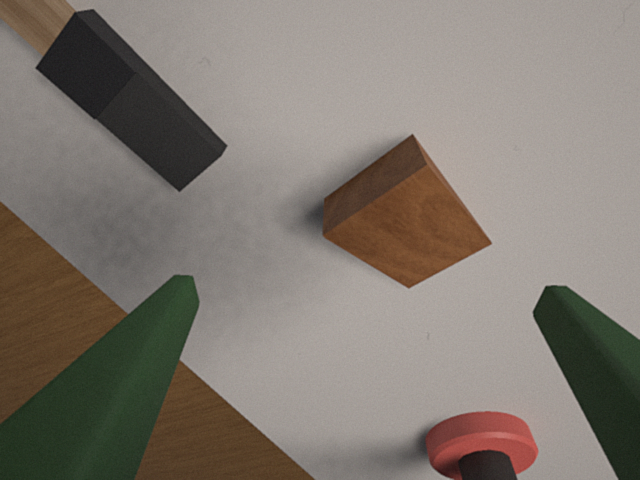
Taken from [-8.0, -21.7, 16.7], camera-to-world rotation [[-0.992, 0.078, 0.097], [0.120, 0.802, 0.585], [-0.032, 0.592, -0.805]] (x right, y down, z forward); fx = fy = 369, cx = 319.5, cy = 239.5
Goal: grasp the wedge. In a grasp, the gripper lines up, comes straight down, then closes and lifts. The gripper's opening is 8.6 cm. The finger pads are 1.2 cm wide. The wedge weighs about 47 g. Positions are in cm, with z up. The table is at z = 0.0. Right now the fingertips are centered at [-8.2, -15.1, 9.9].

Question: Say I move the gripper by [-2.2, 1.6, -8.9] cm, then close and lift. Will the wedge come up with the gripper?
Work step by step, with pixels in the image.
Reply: Open fingertips: [309, 178] and [494, 182]
Their height above the table: 1.0 cm
Way in: clear.
The fingers overlap it by 2.3 cm from their tips.
They meet a corner or a slope.
That's too steep for friction to hold.
Answer: No
